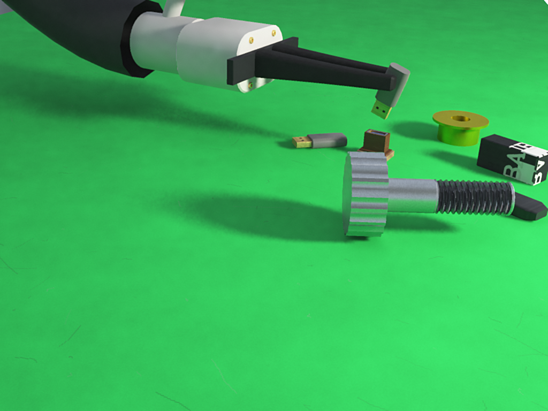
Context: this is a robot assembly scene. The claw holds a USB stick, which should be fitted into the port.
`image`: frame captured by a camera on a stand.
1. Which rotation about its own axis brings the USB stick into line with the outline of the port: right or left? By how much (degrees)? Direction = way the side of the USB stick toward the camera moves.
Can't tell exactly from this view: somewhere between 5° left and 23° right. A closer look or another angle would help.
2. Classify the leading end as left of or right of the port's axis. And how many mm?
0 mm
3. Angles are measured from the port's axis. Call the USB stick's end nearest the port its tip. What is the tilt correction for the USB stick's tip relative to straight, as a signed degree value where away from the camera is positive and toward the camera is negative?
-15°
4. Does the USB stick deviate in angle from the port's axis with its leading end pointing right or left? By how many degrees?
16° left
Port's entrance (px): [377, 132]
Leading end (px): [378, 114]
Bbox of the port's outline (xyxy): [368, 130, 386, 135]
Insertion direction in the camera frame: [-0.03, 0.90, 0.43]
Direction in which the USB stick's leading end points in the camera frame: [-0.26, 0.71, 0.65]
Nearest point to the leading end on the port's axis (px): [379, 114]
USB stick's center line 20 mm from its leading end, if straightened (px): [381, 87]
